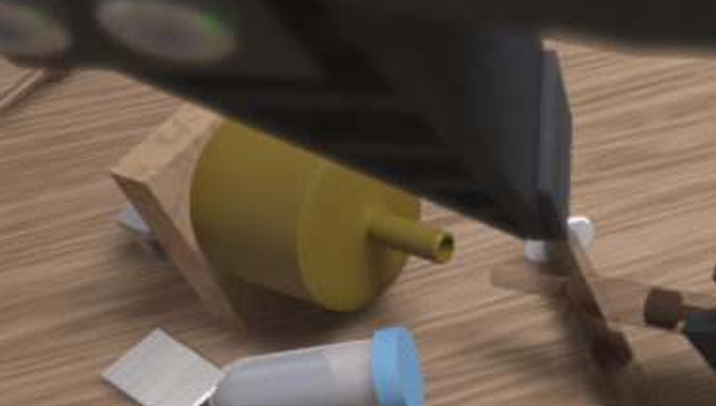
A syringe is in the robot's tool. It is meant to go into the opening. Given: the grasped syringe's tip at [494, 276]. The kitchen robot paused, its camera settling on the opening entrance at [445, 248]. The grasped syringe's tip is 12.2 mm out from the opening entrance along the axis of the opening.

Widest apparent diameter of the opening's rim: 24 px
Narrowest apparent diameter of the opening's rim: 13 px
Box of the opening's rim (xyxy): [438, 236, 452, 259]
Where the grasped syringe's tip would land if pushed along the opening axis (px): [452, 264]
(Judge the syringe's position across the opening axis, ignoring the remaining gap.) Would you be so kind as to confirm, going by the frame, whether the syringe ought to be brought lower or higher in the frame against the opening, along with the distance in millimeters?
Higher, 3.2 mm
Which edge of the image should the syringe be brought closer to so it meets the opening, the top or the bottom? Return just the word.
top
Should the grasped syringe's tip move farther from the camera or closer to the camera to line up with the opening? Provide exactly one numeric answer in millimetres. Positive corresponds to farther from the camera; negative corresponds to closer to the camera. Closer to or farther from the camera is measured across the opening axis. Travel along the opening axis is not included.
-4.9
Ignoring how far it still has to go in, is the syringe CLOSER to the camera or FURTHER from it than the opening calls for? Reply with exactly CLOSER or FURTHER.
FURTHER
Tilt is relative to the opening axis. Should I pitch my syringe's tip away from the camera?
No.
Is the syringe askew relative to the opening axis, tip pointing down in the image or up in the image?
Down
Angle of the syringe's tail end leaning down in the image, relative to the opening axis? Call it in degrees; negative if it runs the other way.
-5
